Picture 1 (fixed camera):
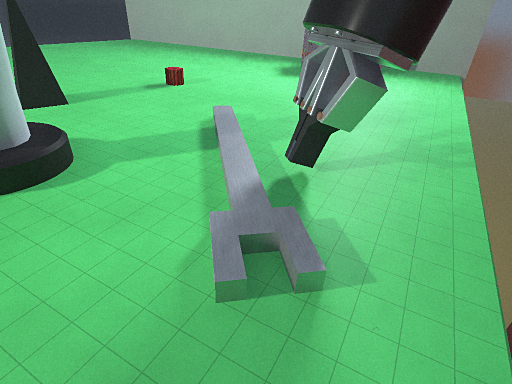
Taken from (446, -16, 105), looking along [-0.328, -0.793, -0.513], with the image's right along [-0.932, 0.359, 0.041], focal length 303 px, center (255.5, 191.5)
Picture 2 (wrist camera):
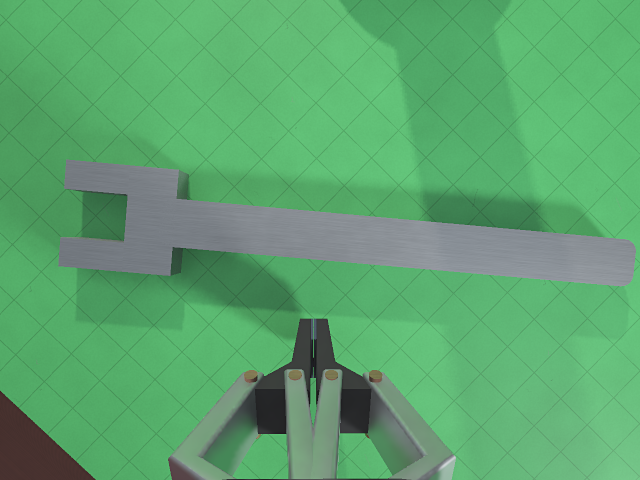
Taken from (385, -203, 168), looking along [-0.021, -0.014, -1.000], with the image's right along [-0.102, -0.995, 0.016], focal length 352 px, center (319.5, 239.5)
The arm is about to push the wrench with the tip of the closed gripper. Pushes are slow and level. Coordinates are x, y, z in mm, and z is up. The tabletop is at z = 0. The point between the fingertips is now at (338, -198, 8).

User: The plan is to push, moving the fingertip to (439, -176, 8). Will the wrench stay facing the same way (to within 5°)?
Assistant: No.

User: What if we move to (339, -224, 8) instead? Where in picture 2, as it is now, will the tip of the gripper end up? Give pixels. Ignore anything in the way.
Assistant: (368, 327)

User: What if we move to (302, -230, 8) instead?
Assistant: (389, 406)

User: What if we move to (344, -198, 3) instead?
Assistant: (312, 320)
